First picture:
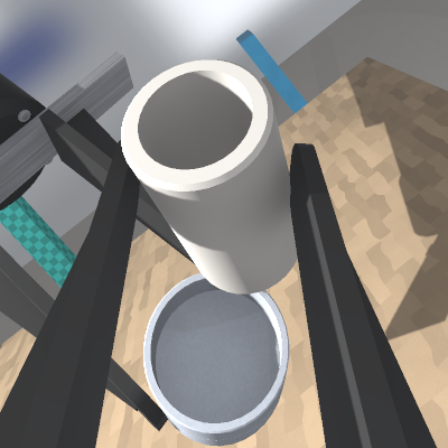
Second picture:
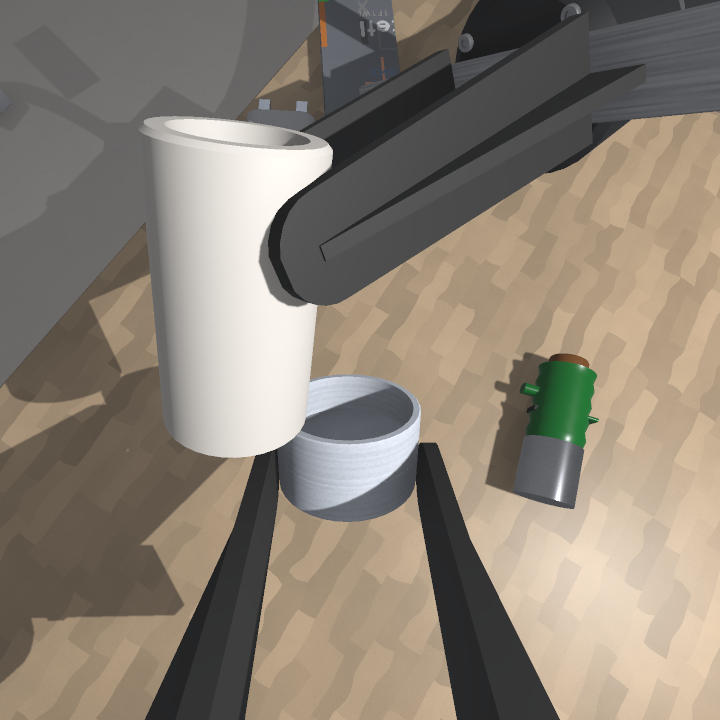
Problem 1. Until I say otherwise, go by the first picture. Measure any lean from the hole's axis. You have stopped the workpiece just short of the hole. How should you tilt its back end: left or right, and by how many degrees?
Right, 10°
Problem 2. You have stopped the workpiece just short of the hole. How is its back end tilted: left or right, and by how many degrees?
Left, 10°
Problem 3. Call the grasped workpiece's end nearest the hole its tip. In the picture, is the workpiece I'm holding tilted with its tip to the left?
No
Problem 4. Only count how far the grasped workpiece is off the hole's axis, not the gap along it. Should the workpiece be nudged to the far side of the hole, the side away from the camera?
No
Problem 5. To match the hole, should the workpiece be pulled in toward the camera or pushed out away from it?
Pulled in
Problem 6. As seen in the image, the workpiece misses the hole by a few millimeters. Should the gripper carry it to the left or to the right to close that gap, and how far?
To the left, 10.3 mm
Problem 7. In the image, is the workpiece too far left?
No
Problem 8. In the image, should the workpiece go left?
Yes
